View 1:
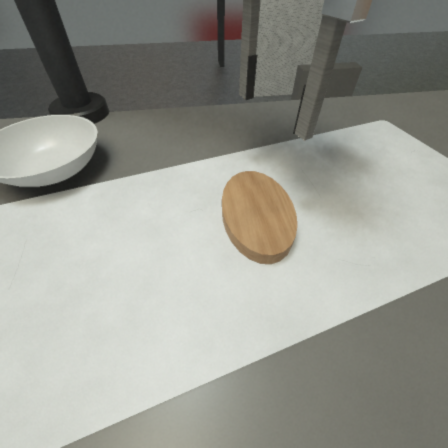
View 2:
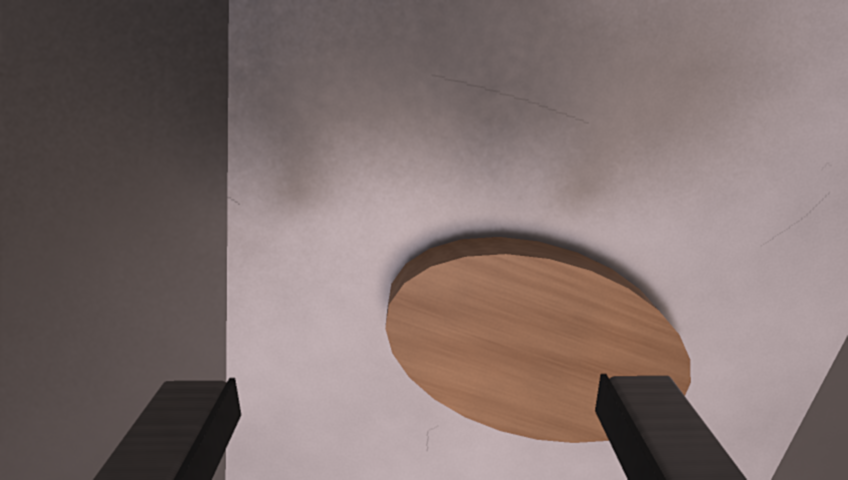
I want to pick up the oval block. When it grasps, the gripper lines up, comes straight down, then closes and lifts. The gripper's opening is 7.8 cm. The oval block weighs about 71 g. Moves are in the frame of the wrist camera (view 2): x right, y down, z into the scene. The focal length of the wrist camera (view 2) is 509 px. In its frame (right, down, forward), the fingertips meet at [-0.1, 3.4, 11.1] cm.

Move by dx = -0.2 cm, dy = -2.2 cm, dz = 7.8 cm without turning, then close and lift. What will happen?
A finger hits the oval block on the way in.

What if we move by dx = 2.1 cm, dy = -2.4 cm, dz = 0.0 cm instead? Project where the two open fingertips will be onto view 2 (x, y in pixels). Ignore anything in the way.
[333, 284] and [690, 281]

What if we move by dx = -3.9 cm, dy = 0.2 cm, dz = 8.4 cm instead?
[216, 333] and [421, 331]

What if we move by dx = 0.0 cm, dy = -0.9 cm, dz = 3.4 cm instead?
[282, 327] and [556, 324]

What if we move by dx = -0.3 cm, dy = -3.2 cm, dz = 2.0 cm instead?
[256, 249] and [560, 246]

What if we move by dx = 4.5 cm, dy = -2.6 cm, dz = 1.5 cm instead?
[445, 272] and [759, 270]

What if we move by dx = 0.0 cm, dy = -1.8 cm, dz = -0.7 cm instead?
[226, 316] and [608, 313]

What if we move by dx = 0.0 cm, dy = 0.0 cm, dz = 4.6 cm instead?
[293, 349] and [546, 347]
